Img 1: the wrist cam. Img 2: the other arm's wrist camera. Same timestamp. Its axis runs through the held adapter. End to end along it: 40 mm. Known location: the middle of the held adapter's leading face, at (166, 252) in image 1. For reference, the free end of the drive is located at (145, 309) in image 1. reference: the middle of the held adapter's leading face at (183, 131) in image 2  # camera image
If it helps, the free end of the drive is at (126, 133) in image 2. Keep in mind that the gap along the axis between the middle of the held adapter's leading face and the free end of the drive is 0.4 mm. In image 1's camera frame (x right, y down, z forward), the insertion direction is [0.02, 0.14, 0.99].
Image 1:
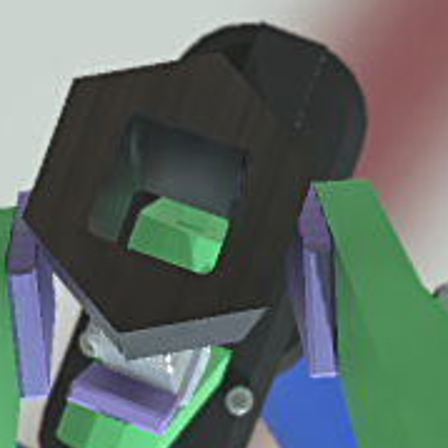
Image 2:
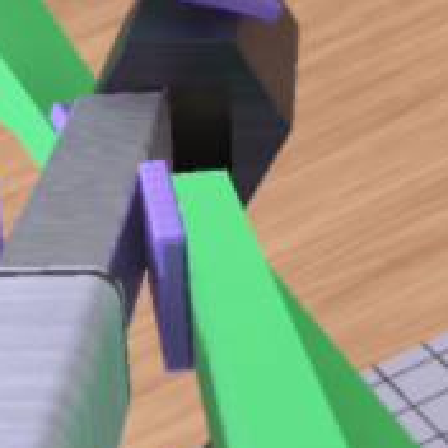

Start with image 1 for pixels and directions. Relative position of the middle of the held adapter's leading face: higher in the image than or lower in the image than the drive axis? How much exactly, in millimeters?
5 mm higher

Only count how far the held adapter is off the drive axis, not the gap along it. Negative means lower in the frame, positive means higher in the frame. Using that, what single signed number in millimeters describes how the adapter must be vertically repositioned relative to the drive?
-5 mm

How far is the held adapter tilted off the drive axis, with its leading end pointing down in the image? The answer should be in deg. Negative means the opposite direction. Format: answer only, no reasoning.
-1

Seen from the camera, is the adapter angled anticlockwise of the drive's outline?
Yes

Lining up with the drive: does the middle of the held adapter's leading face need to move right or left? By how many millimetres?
2 mm left

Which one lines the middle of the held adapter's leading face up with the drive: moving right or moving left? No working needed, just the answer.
Left
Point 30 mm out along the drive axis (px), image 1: (137, 273)
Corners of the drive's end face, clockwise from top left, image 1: (122, 256), (198, 286), (168, 362), (93, 332)
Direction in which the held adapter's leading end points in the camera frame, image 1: [0.00, 0.12, 0.99]
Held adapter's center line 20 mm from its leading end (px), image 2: (196, 75)
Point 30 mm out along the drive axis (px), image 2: (155, 57)
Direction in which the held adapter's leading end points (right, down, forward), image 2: [-0.16, 0.35, -0.92]
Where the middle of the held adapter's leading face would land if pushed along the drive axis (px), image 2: (182, 132)
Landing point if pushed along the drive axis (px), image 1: (166, 252)
